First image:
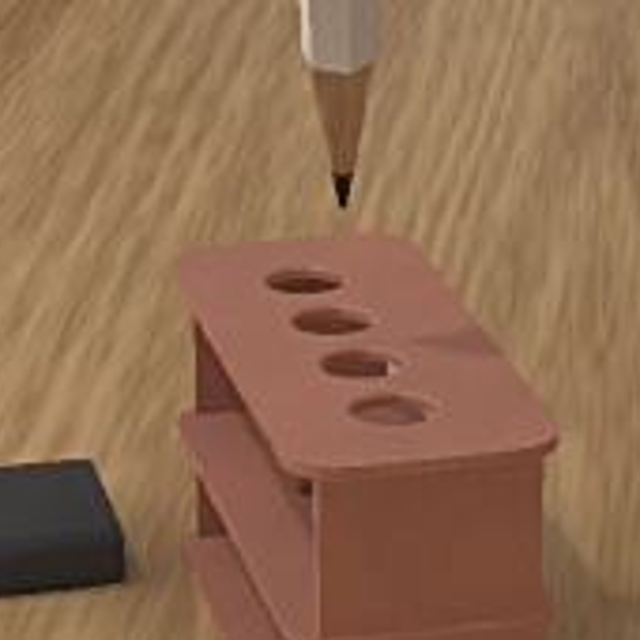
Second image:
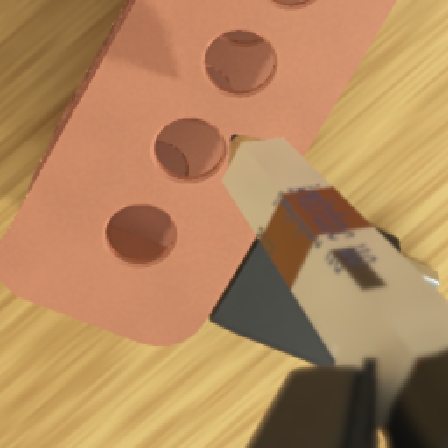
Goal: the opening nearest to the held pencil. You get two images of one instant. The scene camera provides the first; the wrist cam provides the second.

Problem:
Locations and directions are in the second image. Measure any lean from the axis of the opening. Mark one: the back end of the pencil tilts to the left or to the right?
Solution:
right

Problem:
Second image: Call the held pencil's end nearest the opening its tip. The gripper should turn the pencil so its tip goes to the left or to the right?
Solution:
So the tip goes to the right.

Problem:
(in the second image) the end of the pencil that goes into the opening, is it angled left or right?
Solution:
left

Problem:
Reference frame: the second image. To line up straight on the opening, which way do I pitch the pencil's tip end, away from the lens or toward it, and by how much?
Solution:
Toward the lens, 14°

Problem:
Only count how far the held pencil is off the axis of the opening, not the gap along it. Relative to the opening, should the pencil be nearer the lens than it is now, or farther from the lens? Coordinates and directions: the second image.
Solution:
Nearer

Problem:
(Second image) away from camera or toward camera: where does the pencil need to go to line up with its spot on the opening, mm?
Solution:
toward camera, 3.7 mm

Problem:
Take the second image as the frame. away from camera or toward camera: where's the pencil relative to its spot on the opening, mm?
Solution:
away from camera, 3.7 mm
